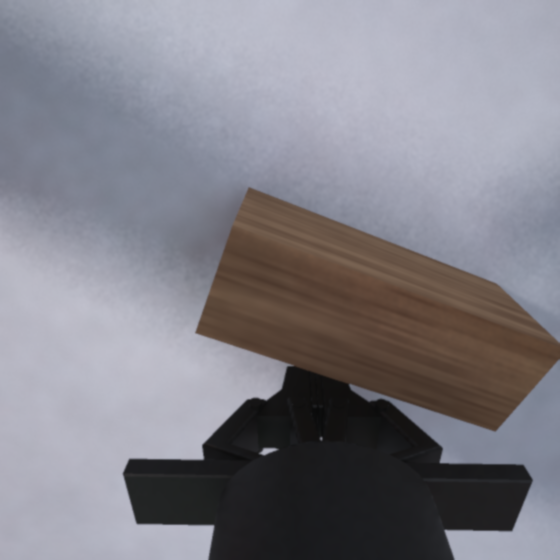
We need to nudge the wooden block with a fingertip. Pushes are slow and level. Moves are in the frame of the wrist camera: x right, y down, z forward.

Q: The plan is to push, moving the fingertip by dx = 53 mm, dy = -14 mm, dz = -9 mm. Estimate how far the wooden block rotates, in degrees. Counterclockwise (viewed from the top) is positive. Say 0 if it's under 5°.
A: 23

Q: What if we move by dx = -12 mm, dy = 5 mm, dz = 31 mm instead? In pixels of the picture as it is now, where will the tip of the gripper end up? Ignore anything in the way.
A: (283, 375)

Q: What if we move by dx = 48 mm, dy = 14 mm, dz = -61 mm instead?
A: (516, 494)

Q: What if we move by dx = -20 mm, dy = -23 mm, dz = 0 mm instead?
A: (265, 326)

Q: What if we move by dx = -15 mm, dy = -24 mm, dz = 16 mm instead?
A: (278, 320)

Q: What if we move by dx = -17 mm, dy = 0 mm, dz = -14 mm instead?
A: (273, 391)
